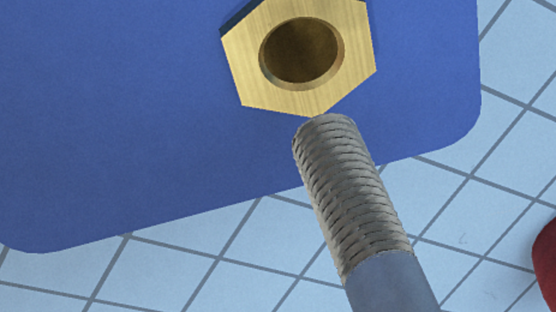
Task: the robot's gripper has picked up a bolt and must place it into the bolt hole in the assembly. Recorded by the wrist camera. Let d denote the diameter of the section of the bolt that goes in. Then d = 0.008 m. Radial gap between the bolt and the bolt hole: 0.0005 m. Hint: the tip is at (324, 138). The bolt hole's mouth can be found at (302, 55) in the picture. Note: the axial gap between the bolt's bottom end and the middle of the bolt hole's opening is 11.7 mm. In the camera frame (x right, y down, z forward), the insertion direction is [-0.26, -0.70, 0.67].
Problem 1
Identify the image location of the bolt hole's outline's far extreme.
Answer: (311, 84)
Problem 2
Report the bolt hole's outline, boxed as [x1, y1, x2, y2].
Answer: [264, 22, 339, 86]
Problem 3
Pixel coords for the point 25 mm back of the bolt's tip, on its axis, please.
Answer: (395, 309)
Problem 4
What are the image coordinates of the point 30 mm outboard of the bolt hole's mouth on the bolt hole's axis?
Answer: (359, 231)
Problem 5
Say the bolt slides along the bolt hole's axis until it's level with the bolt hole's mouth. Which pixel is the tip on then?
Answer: (304, 78)
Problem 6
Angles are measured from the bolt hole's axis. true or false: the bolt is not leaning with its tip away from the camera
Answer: true
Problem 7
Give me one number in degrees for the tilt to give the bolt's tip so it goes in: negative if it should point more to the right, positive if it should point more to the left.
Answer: -3°
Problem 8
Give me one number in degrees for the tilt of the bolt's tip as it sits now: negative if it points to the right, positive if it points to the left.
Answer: +3°
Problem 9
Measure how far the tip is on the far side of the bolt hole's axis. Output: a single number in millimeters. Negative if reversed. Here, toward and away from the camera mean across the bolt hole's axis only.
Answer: 3.3
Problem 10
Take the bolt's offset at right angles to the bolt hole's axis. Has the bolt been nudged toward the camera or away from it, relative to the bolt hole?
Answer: Away from it
